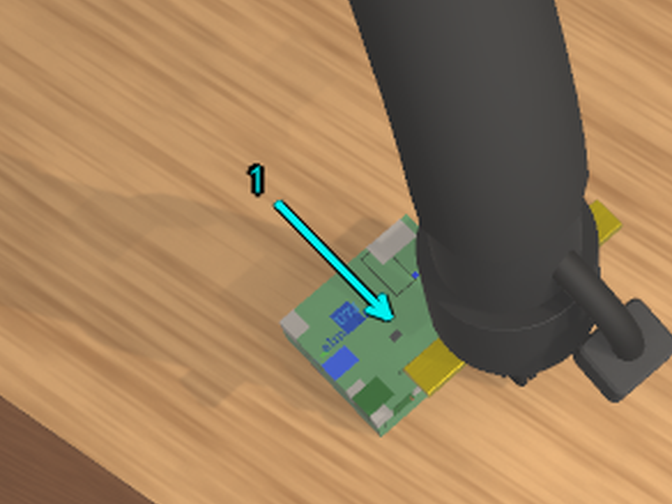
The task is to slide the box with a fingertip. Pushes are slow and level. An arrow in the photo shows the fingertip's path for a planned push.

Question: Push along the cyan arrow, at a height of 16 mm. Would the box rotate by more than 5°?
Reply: No
